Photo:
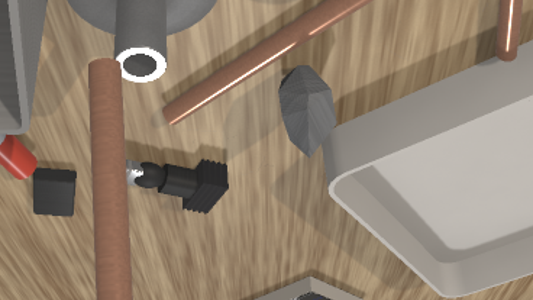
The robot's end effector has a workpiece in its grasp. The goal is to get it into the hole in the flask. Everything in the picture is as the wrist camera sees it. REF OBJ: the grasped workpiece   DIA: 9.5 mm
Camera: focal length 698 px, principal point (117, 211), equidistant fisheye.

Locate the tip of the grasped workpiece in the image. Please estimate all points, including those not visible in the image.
(104, 65)
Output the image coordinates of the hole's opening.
(140, 65)
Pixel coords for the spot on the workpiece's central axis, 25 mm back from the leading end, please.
(108, 147)
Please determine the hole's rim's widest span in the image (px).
35 px
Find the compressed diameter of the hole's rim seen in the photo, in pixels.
23 px
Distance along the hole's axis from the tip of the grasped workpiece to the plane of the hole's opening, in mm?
4.0 mm
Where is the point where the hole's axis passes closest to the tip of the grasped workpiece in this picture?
(140, 75)
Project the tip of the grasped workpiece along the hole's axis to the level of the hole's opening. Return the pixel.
(105, 55)
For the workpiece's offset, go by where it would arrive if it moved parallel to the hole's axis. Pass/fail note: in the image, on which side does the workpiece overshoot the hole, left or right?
Left
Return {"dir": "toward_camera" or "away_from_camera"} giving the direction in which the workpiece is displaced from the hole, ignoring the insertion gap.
{"dir": "toward_camera"}
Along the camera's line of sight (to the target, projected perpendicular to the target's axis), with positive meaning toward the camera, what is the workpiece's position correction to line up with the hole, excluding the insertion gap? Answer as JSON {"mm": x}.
{"mm": -3.6}
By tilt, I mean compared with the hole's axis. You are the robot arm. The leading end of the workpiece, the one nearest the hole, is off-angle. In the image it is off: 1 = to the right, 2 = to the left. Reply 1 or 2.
2
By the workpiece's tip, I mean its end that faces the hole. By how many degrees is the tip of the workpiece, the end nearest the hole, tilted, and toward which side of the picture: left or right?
5° to the left
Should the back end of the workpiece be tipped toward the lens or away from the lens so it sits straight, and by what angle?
Toward the lens, 15°
